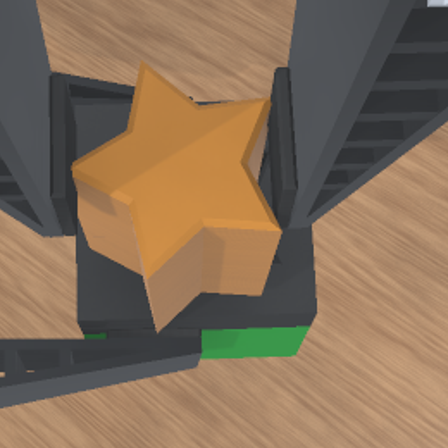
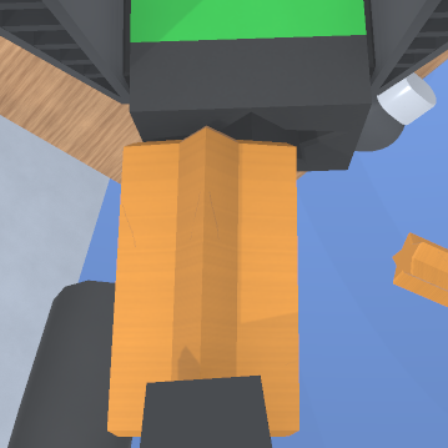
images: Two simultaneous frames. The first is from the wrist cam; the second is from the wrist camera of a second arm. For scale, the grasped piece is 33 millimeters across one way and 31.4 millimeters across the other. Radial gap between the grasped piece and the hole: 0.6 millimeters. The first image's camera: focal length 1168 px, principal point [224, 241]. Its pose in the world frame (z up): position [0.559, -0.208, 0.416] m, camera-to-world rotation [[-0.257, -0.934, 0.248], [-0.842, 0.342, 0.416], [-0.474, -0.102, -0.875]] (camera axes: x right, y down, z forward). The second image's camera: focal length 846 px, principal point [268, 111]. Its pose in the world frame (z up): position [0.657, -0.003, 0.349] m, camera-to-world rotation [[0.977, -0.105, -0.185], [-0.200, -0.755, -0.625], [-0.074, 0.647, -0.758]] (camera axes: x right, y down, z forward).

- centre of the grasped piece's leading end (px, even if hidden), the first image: [183, 246]
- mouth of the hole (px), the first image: [193, 206]
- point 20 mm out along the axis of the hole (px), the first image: [194, 173]
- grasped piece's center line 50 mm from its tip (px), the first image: [181, 169]
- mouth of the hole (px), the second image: [252, 144]
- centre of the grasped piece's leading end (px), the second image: [211, 149]
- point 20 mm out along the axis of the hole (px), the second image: [255, 243]
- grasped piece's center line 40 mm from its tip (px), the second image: [207, 360]
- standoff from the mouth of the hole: 1.5 mm
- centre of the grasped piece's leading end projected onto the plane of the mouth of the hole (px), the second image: [211, 142]
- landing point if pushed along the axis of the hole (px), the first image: [183, 248]

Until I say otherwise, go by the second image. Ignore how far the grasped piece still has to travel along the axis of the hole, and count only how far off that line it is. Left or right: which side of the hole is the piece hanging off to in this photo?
left

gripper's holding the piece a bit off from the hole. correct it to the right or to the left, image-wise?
to the right

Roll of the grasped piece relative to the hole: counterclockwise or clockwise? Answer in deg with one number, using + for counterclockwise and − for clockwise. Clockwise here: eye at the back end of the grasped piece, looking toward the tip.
0

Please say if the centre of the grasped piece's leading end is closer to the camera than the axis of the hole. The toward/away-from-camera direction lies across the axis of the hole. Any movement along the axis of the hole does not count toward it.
yes

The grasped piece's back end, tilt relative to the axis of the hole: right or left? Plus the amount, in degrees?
left, 2 degrees

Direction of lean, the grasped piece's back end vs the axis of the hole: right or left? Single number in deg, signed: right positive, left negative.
-2
